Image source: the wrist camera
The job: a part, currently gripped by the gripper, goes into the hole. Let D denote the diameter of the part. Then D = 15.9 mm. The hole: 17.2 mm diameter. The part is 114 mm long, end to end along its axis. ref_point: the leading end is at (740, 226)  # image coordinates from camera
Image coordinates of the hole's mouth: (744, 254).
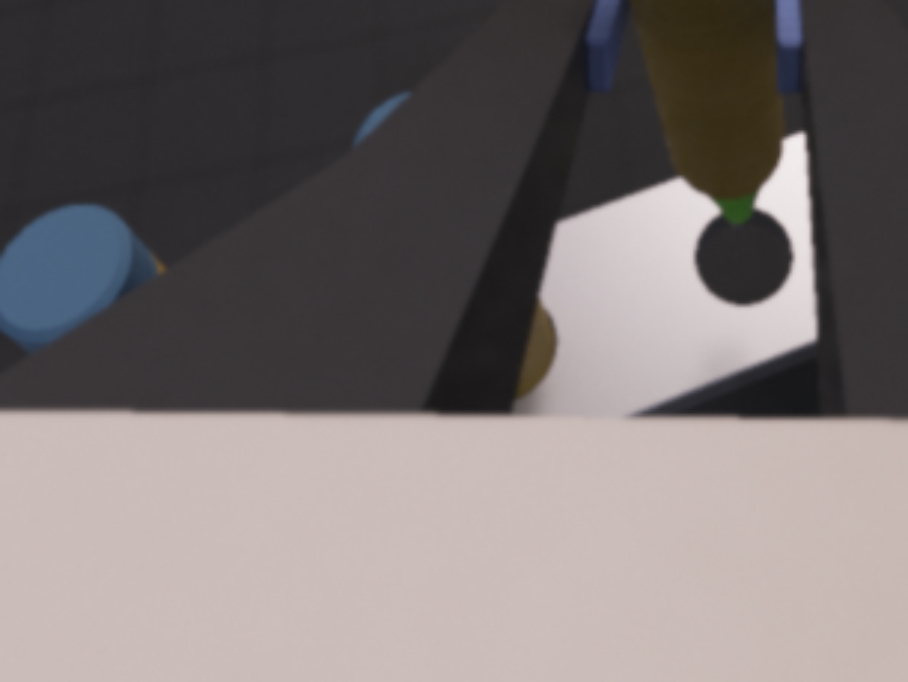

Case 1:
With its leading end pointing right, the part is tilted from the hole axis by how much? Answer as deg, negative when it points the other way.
1.9
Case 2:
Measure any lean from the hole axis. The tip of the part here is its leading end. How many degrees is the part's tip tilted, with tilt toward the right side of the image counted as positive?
1.9°
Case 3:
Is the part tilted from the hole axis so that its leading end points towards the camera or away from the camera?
Away
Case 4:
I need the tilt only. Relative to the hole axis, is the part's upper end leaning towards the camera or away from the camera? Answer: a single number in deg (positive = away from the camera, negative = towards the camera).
-5.1
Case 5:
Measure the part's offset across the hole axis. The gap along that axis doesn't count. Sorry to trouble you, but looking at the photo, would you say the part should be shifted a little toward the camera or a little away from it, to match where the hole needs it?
away
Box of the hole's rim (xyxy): [694, 205, 794, 306]
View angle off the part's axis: 17.3°
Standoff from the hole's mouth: 18.8 mm
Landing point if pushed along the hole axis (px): (743, 271)
